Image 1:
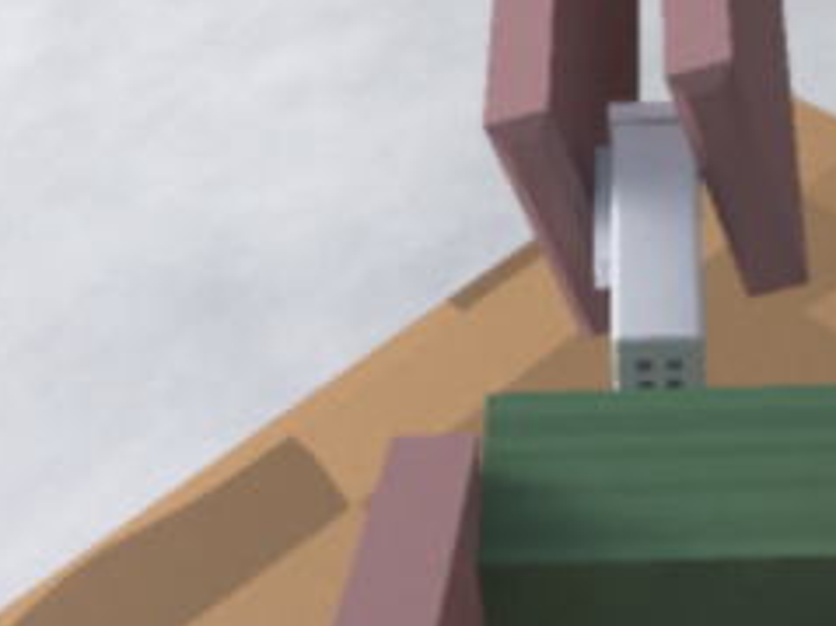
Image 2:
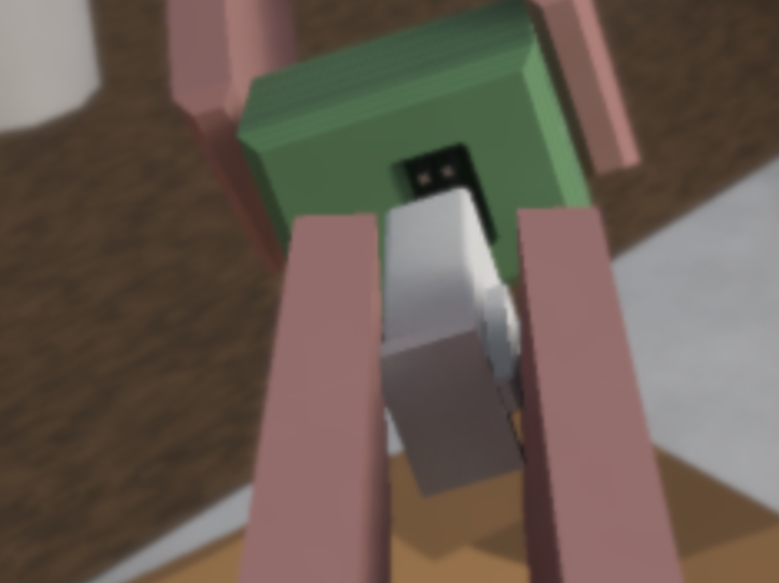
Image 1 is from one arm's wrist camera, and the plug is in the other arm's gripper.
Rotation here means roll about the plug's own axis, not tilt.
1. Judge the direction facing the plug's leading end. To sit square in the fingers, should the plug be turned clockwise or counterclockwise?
Counterclockwise
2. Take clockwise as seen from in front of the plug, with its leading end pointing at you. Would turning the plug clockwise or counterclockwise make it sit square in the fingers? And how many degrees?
Counterclockwise, 16°
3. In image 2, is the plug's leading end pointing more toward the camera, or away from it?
Away
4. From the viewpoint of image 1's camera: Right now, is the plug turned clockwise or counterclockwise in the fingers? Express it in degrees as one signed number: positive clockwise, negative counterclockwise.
16
